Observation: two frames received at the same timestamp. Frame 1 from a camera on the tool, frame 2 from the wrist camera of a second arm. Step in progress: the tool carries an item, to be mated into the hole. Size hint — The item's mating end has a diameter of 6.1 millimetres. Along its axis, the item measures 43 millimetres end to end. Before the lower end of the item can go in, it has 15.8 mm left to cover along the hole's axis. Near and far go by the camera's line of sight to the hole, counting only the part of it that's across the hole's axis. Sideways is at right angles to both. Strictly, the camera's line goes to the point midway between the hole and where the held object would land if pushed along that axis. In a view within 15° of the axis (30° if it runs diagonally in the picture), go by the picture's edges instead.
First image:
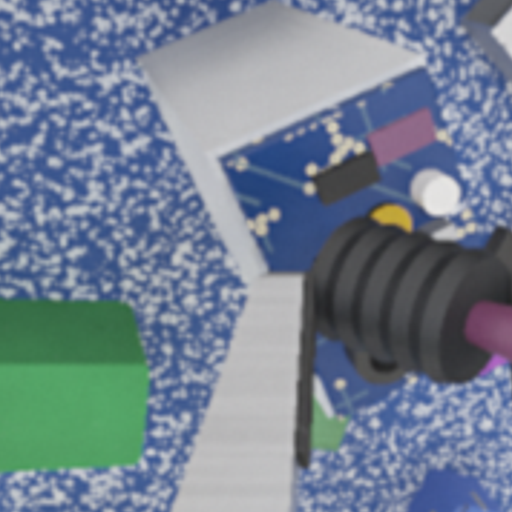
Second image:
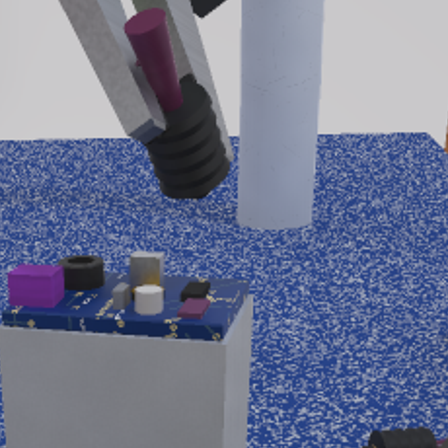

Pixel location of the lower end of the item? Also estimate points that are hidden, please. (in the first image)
x=324, y=269
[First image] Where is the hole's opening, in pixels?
x=388, y=355
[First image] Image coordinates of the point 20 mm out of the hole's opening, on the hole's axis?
x=439, y=418
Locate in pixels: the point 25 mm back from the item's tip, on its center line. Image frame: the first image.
x=489, y=325
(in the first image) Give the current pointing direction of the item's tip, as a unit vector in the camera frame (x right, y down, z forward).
[-0.78, -0.26, 0.57]
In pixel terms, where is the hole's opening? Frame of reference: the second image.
x=80, y=260
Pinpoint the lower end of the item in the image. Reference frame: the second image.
x=199, y=191
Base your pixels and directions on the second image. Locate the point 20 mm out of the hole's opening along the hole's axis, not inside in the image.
x=77, y=175
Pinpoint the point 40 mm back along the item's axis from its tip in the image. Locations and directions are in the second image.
x=148, y=34
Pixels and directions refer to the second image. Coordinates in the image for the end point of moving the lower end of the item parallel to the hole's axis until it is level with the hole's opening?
x=198, y=258
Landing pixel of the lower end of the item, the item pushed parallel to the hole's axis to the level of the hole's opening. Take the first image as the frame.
x=292, y=230
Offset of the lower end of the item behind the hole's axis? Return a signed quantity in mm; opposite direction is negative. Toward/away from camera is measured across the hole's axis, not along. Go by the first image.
-28
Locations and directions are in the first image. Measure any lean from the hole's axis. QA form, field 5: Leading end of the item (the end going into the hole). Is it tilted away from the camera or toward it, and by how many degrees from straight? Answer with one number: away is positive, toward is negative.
-19°
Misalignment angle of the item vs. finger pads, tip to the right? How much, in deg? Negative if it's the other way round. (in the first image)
-51
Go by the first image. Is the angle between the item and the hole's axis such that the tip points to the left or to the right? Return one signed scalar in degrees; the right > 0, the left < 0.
-24
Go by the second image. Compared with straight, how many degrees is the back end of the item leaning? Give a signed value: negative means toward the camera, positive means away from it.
-25°
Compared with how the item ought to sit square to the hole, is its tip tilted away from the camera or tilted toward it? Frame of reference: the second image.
Away from the camera
